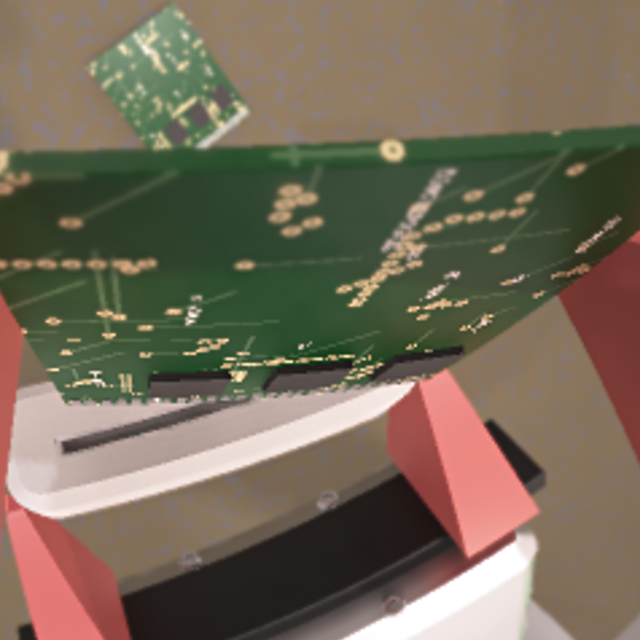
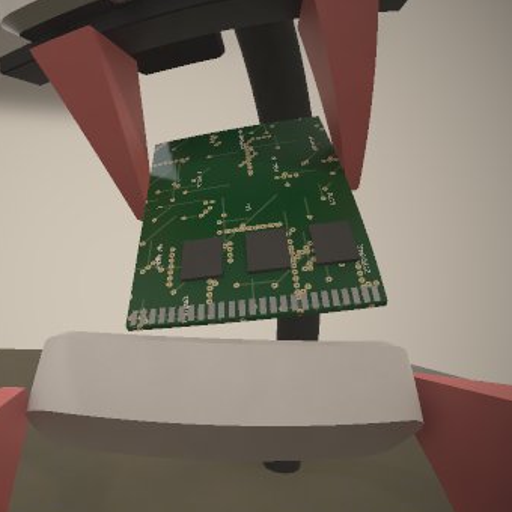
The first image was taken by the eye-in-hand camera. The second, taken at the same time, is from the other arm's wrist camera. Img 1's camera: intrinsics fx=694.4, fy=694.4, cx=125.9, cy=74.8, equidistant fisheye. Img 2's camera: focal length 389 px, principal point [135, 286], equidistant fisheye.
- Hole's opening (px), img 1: [231, 399]
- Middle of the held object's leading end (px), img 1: [254, 393]
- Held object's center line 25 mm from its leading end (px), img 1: [289, 349]
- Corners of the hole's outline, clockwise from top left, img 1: [59, 440], [382, 337], [388, 348], [63, 453]
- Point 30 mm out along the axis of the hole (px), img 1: [255, 337]
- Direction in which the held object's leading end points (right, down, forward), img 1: [0.02, 0.60, 0.80]
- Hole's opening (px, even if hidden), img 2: [243, 358]
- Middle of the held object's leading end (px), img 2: [254, 318]
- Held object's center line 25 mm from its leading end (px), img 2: [247, 224]
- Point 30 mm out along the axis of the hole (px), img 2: [236, 241]
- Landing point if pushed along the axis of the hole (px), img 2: [256, 353]
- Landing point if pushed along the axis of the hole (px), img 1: [248, 405]

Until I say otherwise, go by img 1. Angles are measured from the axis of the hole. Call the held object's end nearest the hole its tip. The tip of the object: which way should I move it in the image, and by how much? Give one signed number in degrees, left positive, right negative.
-2°

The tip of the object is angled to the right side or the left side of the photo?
It is angled to the left side.

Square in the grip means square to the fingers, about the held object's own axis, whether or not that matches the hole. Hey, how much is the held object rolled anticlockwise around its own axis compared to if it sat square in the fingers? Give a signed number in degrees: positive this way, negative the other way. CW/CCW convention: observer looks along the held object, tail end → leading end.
0

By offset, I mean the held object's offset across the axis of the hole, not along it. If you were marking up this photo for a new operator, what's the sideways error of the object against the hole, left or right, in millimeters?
Right, 2 mm

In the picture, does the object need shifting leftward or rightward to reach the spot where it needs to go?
It needs shifting leftward.

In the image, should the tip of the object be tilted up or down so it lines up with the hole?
down

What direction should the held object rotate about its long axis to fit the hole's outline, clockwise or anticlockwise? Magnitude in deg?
Anticlockwise, 15 degrees

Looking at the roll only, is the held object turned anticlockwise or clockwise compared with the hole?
Clockwise

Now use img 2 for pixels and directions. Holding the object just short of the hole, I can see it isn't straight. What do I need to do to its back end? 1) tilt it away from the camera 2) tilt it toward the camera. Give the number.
1

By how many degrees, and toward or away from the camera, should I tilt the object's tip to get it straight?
3 degrees, toward the camera.

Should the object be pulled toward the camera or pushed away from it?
pushed

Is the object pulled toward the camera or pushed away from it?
pulled
